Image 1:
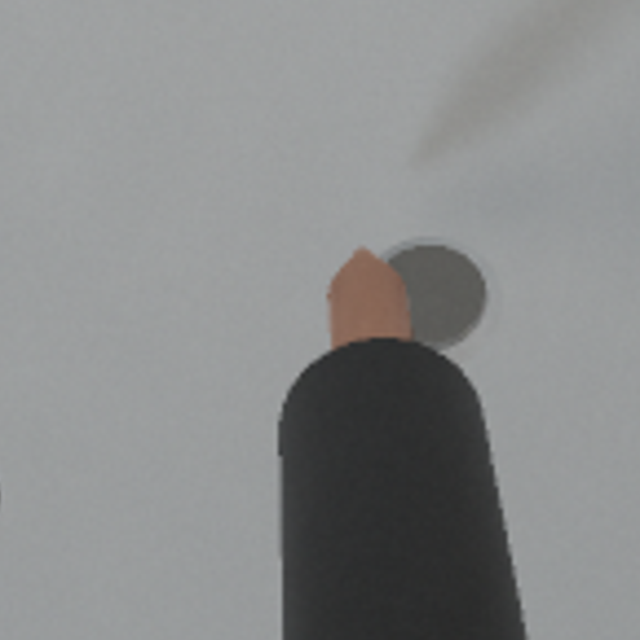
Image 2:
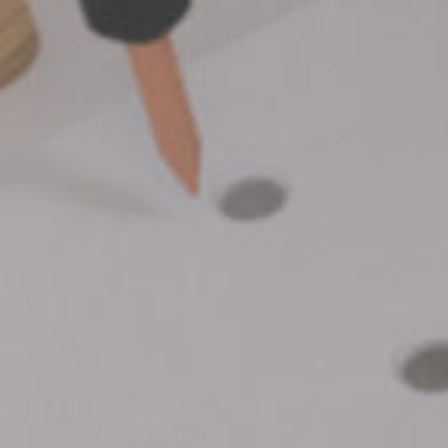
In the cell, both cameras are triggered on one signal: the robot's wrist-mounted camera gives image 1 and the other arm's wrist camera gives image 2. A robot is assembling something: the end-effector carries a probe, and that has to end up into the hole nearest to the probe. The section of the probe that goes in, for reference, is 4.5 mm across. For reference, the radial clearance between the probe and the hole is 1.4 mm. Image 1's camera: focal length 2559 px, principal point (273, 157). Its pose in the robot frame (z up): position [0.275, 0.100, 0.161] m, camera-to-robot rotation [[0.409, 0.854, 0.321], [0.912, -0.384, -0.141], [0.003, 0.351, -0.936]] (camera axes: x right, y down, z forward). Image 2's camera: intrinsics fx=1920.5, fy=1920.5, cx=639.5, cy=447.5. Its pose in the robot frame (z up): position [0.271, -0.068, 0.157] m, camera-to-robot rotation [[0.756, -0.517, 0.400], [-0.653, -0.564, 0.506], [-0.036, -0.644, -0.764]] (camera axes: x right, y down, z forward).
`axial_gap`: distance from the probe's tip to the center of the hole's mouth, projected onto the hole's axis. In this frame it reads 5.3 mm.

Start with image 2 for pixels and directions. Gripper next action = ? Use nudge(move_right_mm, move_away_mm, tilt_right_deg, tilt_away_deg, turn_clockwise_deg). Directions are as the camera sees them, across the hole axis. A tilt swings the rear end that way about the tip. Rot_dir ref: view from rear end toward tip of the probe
nudge(5.9, 4.3, 1, 0, 0)
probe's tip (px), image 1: (362, 251)
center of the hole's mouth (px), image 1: (429, 304)
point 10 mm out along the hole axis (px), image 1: (439, 373)
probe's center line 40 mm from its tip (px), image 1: (398, 587)
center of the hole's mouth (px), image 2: (250, 192)
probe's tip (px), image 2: (194, 194)
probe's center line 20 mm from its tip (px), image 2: (148, 42)
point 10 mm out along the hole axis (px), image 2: (232, 122)
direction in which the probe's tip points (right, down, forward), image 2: [0.05, 0.64, 0.76]
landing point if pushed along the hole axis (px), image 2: (204, 230)
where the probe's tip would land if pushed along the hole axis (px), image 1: (359, 218)
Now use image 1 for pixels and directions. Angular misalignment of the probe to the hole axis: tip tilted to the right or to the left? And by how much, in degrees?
left, 0.3 deg
